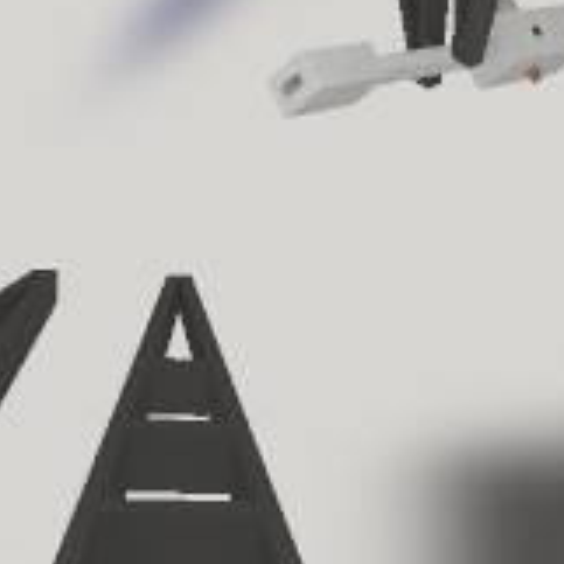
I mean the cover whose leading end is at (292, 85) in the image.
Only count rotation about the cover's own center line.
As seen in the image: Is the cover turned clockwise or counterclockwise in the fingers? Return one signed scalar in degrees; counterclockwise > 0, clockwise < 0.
9
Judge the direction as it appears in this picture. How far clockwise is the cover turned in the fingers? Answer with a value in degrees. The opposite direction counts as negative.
-9
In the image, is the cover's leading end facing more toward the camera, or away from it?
toward
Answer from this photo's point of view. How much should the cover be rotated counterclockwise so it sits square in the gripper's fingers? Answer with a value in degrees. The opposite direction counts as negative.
-9
